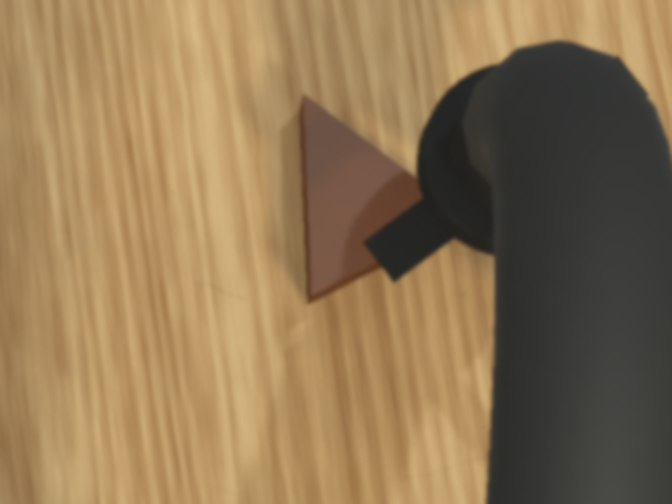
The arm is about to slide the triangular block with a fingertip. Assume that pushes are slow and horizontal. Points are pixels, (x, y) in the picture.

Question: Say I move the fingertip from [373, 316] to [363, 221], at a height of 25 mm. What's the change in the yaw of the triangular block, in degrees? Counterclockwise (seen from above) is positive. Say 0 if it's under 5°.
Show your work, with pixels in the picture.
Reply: In the picture, it goes mostly up.
The center of mass is at [357, 207].
The push's line passes through the center of mass.
Pushing up, through the center of mass, slides it with almost no turn.
Answer: 0
